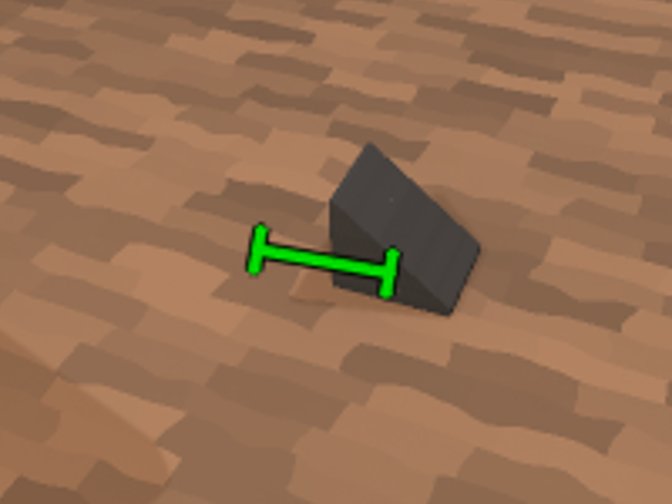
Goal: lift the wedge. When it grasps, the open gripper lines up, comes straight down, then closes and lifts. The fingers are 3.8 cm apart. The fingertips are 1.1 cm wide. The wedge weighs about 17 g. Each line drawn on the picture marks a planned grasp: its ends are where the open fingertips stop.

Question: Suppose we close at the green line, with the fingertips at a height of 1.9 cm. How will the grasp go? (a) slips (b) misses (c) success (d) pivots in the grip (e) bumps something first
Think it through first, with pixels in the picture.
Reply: Open fingertips: (257, 249) and (389, 273)
Way in: clear.
Between the pads: nothing. They close 0.3 cm to the side of it.
Answer: b
